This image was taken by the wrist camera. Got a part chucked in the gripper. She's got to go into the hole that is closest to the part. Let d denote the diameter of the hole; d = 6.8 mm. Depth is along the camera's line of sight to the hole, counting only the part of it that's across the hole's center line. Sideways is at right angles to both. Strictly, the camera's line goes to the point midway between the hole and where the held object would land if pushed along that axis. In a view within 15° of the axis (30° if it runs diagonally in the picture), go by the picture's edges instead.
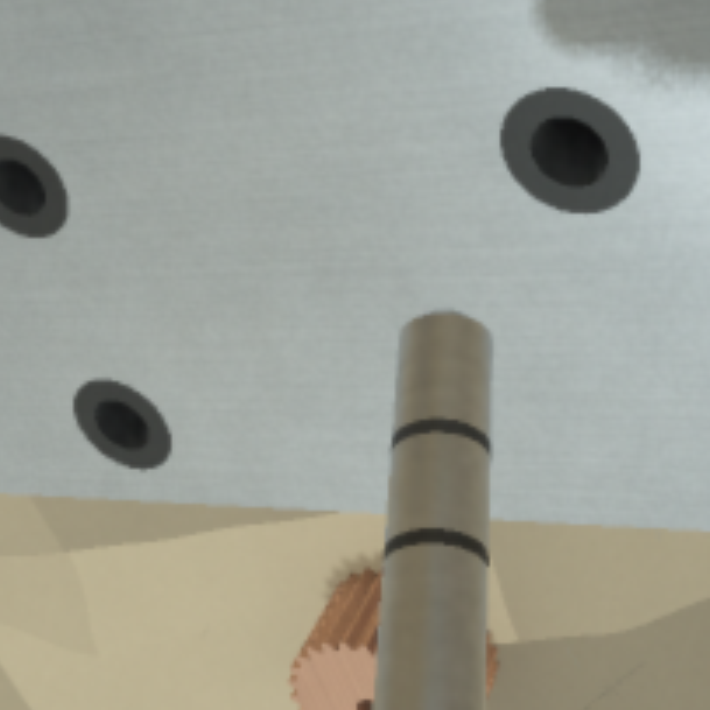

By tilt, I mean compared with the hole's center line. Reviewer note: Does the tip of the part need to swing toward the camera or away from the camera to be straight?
The tip needs to swing 8° away from the camera.

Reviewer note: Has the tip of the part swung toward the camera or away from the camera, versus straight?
The tip has swung 8° toward the camera.

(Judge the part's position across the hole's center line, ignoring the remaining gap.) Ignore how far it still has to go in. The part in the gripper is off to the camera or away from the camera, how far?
To the camera, 2.8 mm.

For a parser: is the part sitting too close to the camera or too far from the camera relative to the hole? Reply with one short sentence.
It is too close to the camera.

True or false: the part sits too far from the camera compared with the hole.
False

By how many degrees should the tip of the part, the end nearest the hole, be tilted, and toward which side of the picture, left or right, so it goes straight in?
23° to the right

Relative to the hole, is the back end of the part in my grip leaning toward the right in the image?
Yes

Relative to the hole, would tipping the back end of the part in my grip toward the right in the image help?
No
